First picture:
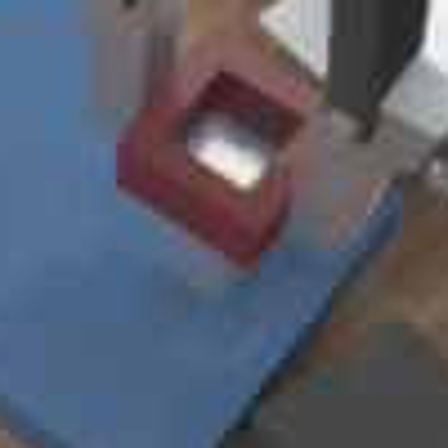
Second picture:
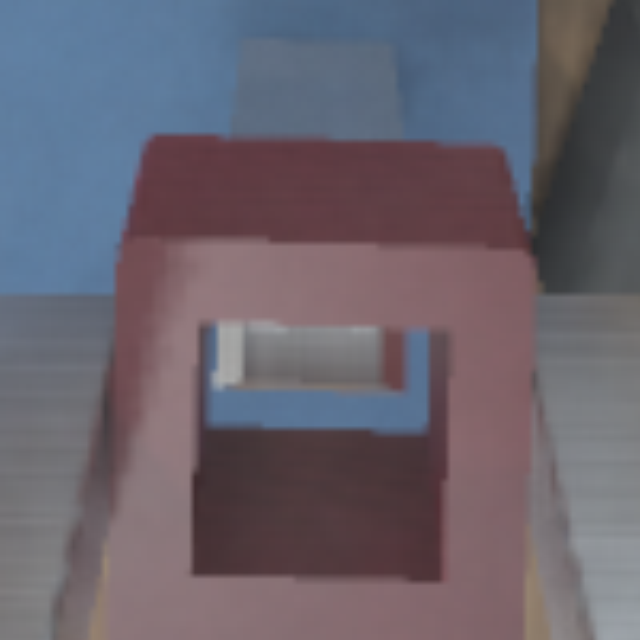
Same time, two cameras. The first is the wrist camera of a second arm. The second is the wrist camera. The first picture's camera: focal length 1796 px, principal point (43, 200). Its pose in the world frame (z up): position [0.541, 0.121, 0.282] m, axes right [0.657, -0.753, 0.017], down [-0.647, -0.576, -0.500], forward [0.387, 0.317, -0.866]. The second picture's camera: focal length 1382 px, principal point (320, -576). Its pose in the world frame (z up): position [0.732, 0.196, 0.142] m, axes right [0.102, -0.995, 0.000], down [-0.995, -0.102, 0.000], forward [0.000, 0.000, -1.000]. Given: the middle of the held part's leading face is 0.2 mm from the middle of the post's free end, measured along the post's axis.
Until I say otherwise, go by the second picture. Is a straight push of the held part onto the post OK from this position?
Yes. It's lined up and straight, so guide it straight on.

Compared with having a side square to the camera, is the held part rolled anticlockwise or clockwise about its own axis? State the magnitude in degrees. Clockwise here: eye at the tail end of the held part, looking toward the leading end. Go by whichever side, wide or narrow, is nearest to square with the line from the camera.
Clockwise, 2.0°

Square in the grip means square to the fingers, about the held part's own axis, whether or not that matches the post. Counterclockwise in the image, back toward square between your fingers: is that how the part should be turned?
Yes
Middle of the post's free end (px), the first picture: (224, 168)
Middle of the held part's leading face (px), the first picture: (226, 170)
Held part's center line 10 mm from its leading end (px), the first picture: (233, 136)
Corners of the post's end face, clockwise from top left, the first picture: (216, 131), (268, 163), (233, 207), (180, 173)
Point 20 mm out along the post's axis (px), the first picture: (239, 97)
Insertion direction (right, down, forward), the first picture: [-0.02, 0.50, 0.87]
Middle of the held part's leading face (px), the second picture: (320, 318)
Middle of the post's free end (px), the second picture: (313, 313)
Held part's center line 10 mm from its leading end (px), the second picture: (320, 421)
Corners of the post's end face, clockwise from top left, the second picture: (246, 243), (384, 247), (379, 384), (242, 380)
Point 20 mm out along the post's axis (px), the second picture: (311, 542)
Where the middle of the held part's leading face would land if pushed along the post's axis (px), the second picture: (320, 316)
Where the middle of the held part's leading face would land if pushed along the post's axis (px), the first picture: (226, 171)

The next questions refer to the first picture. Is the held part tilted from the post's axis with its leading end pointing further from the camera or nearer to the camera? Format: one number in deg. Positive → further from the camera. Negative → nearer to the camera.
0.3
